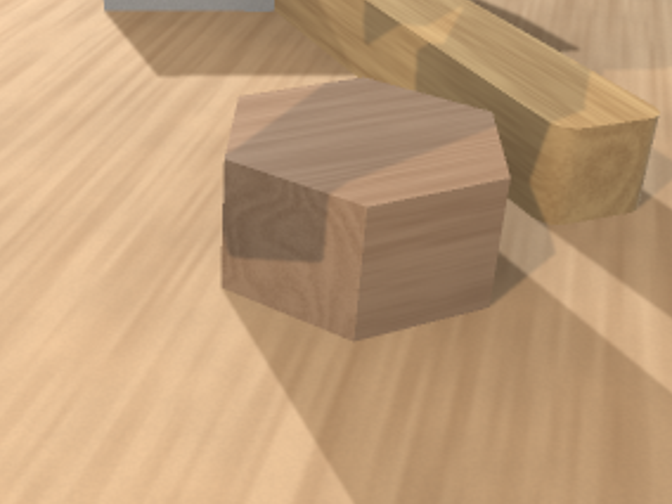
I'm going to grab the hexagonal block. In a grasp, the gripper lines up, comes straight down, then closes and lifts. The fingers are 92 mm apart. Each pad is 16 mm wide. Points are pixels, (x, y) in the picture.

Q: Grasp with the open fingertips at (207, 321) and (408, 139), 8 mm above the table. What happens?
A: It's held firmly, and lifts cleanly.
